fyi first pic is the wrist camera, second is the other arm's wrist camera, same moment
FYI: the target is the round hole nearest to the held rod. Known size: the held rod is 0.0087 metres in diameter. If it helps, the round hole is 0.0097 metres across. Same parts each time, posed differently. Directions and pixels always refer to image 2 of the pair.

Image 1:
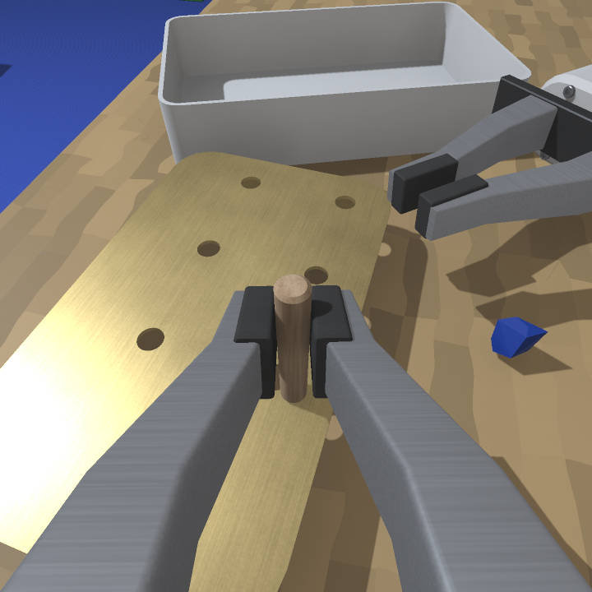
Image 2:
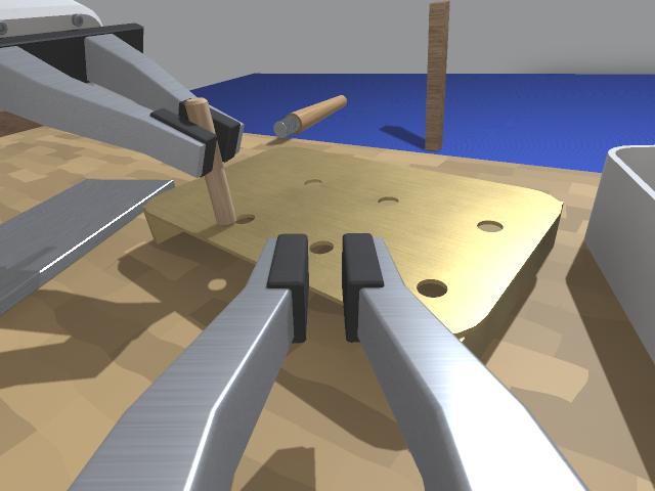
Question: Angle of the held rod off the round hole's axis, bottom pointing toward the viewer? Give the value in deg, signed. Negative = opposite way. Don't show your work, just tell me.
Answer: 0
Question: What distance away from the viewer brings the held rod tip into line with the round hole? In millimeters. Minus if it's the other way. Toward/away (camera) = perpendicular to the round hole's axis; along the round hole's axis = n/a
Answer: 1
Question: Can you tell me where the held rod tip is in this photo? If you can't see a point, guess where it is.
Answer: [227, 223]
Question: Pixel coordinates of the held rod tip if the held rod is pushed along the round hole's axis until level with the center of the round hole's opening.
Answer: [227, 223]
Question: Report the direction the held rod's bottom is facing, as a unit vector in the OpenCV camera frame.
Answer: [0.10, 0.85, 0.52]
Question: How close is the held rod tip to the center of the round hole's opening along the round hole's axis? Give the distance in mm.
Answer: 0 mm

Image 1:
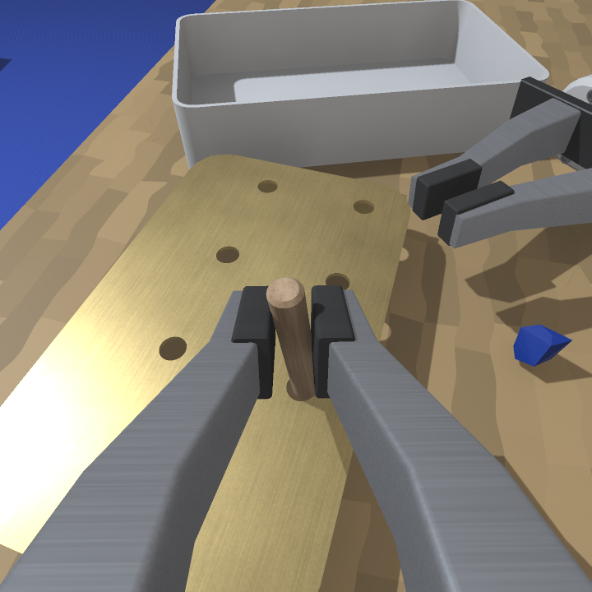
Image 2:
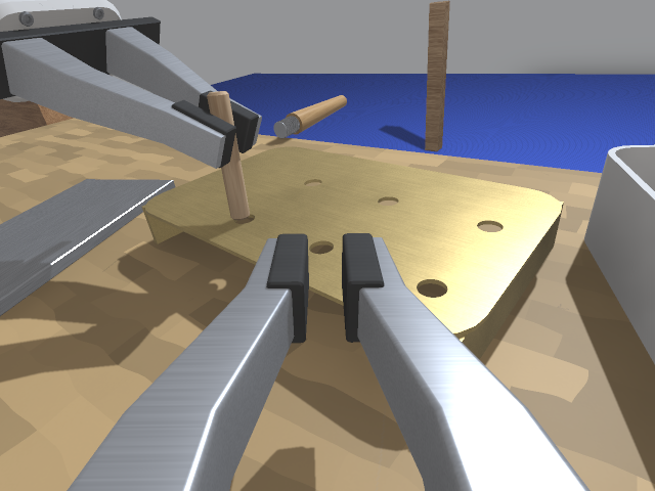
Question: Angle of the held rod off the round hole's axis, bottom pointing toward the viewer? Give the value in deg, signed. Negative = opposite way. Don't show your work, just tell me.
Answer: 6
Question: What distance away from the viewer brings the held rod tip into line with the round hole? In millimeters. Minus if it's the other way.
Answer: 1
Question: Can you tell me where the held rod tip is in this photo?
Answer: [240, 217]
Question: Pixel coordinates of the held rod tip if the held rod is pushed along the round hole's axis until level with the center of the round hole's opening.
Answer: [241, 220]
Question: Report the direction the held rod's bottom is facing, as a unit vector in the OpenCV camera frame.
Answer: [0.08, 0.90, 0.42]
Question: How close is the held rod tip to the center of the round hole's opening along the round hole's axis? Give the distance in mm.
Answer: 1 mm

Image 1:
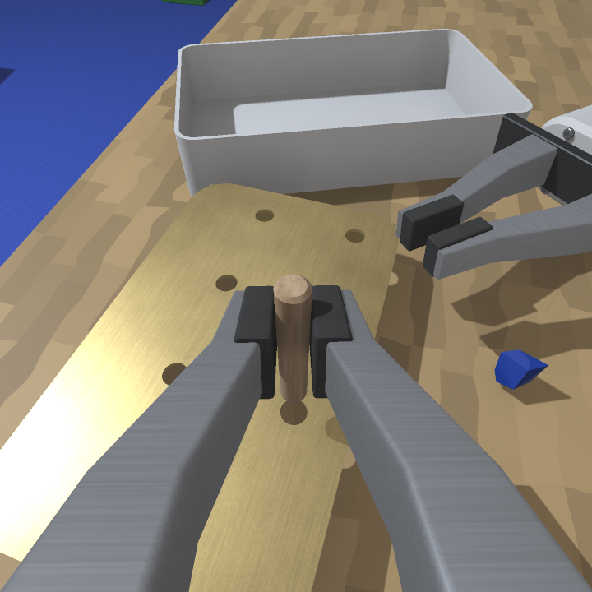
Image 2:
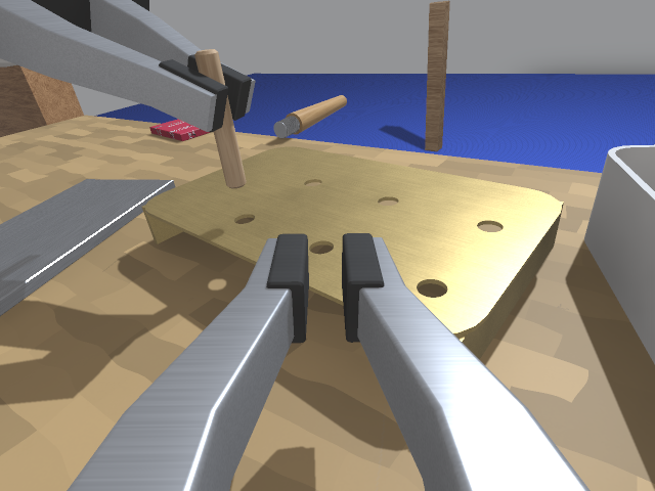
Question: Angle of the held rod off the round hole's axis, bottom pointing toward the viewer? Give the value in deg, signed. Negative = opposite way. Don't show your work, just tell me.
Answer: 0
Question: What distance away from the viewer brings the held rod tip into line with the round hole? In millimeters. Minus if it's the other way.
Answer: 0
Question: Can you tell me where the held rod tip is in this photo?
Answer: [236, 185]
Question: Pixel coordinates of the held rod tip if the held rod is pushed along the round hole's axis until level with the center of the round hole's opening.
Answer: [244, 218]
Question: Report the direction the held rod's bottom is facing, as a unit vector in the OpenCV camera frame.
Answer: [0.10, 0.85, 0.52]
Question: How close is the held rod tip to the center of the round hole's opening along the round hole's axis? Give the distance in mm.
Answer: 16 mm
